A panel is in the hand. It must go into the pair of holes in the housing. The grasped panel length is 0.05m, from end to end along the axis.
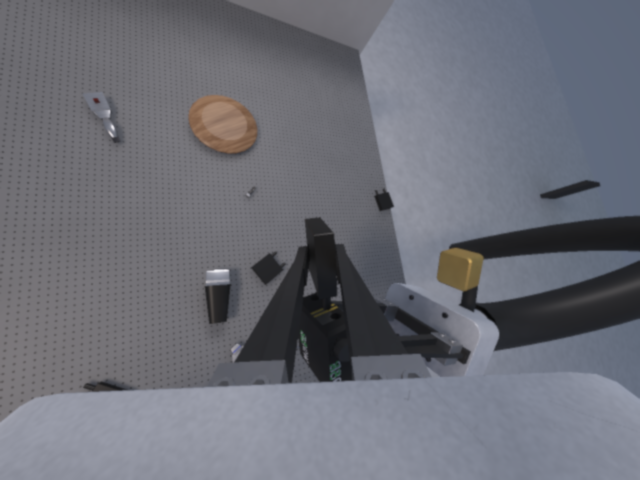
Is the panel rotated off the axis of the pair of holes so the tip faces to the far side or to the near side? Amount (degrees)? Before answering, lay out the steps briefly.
If it were straight, the panel would be seen about 58° from end-on
It's seen about 58° from end-on
Its rear end leans 58 - 58 = 0°
So: 0°
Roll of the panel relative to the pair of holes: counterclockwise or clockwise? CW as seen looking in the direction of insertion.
clockwise
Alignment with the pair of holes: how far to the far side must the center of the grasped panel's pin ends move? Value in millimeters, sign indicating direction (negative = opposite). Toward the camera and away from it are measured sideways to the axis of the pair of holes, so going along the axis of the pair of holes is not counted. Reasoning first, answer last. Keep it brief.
Tip at (323, 297), pair of holes at (324, 305)
Gap along the axis ≈ 2.9 mm
Pushed straight in, it lands at (323, 301)
Its miss has a component of 4.3 px to the far side
Scale that way ≈ 0.88 px/mm
Offset = 4.3 / 0.88 = 4.9 mm
So: -4.9
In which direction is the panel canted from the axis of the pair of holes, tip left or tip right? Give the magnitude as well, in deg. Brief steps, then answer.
Tip at (323, 297)
30 mm back along its center line: (319, 255)
If it were straight, that would be at (319, 255)
The difference has a component of 0.0 px right
At about 1.62 px/mm, that's 0.0 / 1.62 = 0.0 mm
Its rear end leans asin(0.0 / 30) = 0° that way
So: 0°
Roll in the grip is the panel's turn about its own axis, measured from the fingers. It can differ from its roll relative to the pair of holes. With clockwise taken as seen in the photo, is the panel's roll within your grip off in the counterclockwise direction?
Yes
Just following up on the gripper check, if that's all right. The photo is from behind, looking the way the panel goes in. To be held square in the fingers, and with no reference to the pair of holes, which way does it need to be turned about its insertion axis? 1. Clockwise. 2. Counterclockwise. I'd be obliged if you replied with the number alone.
1
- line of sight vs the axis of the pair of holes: 56°
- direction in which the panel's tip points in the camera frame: [0.07, 0.94, 0.32]
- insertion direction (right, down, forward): [0.07, 0.94, 0.32]
